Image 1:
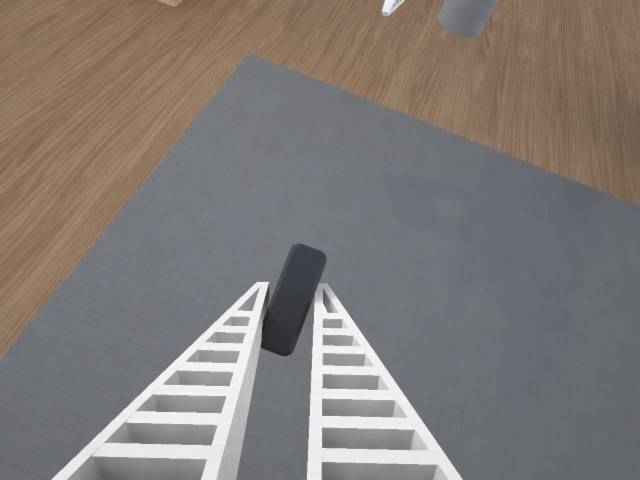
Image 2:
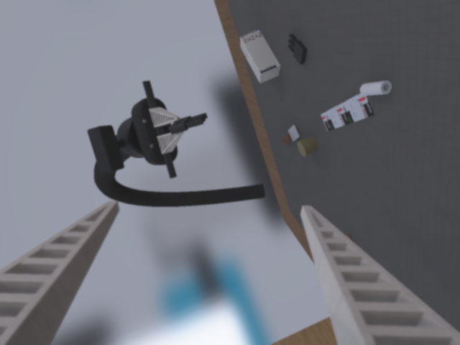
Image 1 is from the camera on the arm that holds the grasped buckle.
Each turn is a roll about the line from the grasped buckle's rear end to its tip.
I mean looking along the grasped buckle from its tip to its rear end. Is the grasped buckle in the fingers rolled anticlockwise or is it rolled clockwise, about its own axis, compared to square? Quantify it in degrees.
18.9° anticlockwise
